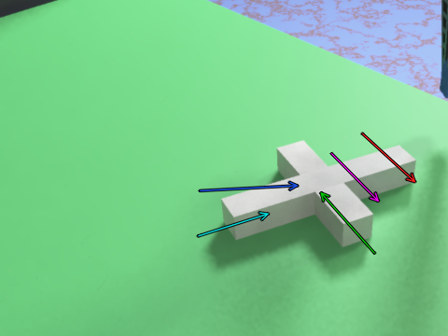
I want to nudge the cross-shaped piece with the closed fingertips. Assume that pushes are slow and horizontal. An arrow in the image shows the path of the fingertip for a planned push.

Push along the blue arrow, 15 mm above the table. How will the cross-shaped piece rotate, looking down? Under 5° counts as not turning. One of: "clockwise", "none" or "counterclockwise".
counterclockwise
